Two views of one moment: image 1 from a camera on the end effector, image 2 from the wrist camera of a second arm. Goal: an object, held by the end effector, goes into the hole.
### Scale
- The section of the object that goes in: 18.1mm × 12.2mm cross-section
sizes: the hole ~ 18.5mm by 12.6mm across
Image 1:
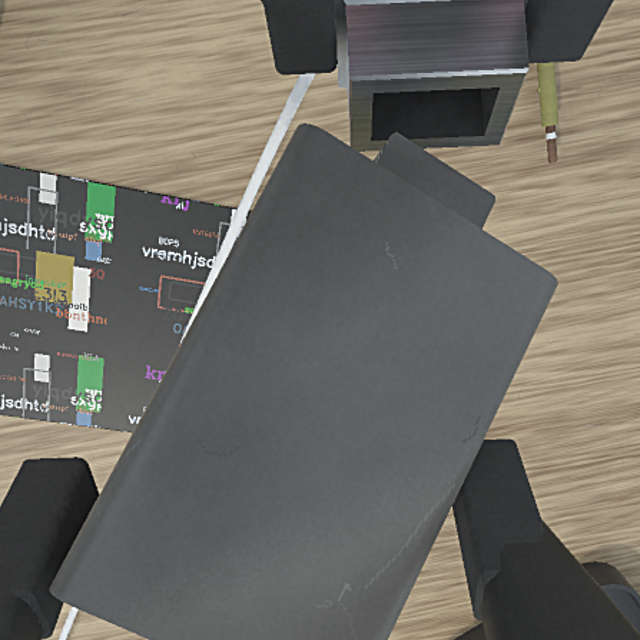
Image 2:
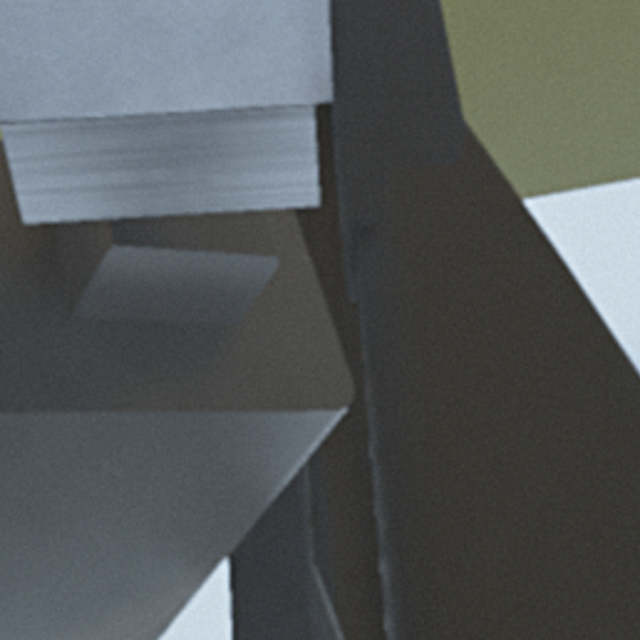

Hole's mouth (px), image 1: (431, 115)
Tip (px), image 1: (432, 178)
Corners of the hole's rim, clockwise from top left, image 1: (372, 93), (500, 87), (484, 135), (370, 141)
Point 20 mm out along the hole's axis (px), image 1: (439, 239)
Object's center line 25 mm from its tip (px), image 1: (360, 319)
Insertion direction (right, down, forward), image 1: [-0.04, -0.99, 0.14]
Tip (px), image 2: (186, 203)
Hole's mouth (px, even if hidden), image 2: (177, 140)
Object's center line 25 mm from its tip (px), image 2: (94, 354)
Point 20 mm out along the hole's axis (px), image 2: (198, 288)
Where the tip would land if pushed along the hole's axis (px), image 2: (176, 130)
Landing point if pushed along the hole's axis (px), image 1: (429, 121)
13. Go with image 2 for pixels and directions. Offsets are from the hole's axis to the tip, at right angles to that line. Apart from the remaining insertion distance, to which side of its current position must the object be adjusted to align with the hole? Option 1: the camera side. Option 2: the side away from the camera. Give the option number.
1
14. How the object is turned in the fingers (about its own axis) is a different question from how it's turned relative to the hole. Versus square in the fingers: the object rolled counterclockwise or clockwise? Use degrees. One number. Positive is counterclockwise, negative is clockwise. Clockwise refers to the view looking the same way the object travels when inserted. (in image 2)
-16
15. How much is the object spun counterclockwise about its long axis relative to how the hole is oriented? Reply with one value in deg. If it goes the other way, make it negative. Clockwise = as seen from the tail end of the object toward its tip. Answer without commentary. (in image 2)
-16
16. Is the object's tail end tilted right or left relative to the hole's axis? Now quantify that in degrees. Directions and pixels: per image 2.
Left, 28 degrees
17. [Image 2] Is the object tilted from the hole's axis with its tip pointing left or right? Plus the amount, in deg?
Right, 28 degrees
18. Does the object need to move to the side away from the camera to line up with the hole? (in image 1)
No
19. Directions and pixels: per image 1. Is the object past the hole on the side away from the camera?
Yes
